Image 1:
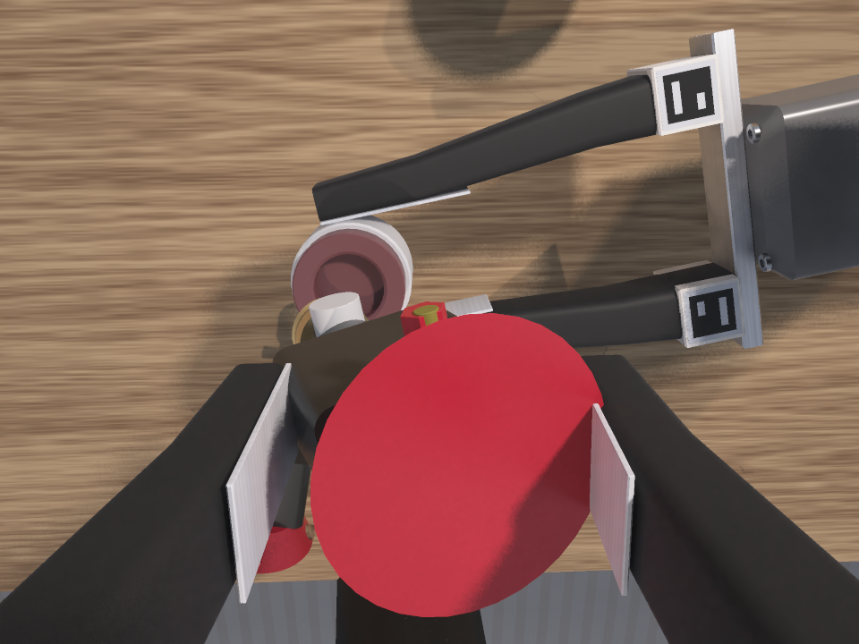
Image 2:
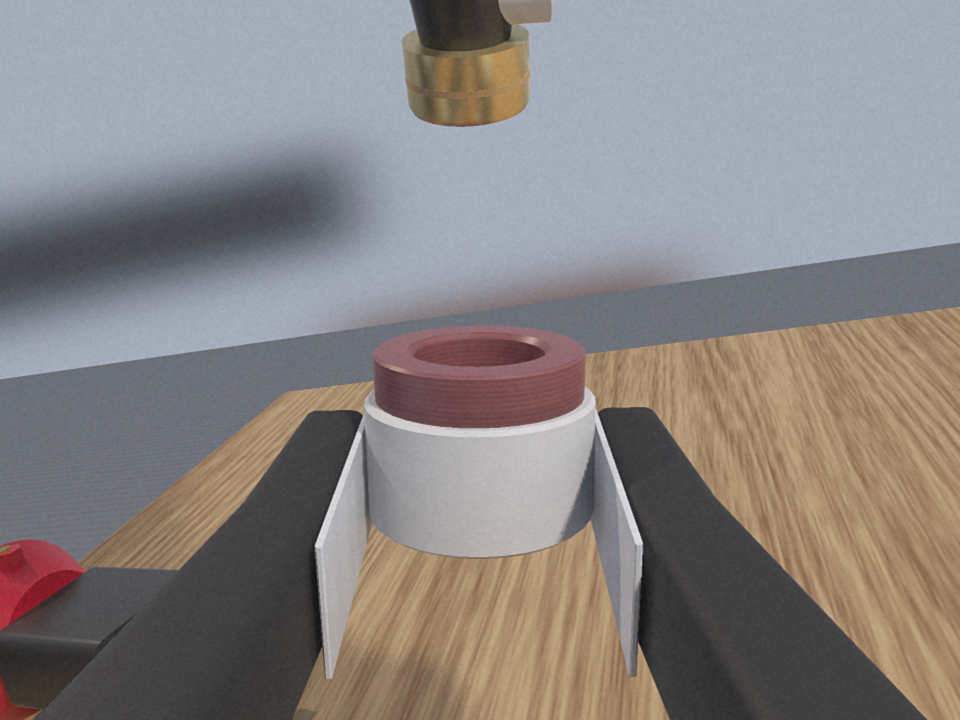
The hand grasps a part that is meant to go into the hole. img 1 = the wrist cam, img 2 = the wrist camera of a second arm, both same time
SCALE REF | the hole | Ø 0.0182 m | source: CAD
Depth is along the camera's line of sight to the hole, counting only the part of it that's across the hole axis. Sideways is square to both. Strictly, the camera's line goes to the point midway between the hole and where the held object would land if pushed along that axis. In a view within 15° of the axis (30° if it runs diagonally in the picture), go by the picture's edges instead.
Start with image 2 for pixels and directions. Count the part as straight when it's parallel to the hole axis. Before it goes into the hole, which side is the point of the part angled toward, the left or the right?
It's angled toward the right.

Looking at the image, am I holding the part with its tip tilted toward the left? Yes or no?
No

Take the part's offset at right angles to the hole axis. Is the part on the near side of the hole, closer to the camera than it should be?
No

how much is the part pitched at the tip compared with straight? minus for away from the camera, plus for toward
-22°

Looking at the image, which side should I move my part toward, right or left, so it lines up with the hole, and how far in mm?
Right, 0.8 mm
